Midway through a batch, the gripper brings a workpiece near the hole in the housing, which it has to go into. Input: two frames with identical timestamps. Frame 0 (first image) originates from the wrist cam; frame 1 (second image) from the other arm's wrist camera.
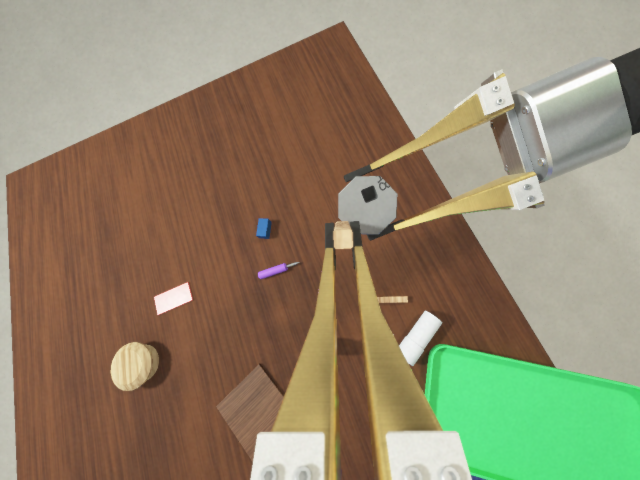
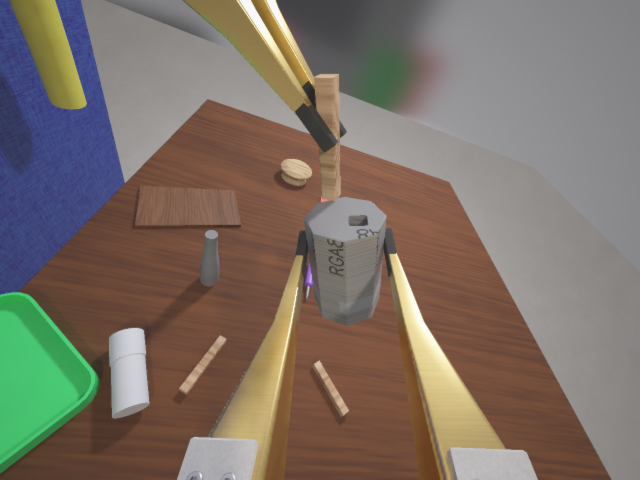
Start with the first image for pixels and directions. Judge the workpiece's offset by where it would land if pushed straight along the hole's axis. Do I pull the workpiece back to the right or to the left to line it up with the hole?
right

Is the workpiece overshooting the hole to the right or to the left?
left

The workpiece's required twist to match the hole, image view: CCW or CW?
CCW

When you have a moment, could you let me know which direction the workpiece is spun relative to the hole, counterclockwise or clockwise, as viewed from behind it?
Clockwise

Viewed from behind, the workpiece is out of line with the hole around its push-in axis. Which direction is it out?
Clockwise

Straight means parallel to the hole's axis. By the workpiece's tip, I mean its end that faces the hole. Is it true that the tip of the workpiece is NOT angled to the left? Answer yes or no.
no

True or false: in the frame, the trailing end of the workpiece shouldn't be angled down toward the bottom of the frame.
False

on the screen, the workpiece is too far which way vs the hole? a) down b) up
a
